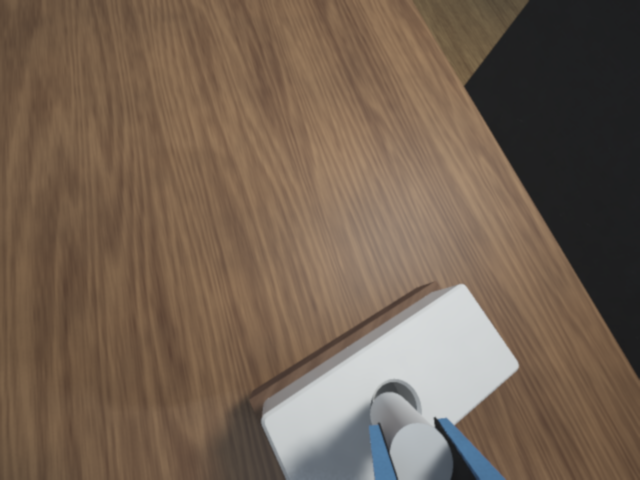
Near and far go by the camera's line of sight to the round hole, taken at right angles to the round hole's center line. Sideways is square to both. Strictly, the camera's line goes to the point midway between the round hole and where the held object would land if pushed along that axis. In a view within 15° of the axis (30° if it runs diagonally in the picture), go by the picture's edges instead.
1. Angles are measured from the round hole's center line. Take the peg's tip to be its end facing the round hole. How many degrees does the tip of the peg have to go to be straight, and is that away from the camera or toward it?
9°, toward the camera
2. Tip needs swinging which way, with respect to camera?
Toward the camera.
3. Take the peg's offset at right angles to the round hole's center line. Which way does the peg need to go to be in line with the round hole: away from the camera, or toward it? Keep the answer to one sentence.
It needs to go away from the camera.
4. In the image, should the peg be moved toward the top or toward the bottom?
Top
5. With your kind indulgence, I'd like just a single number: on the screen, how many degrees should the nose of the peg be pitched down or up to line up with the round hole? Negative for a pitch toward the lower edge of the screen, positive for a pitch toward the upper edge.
-7°
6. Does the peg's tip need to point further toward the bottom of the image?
Yes
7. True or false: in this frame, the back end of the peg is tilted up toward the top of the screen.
False
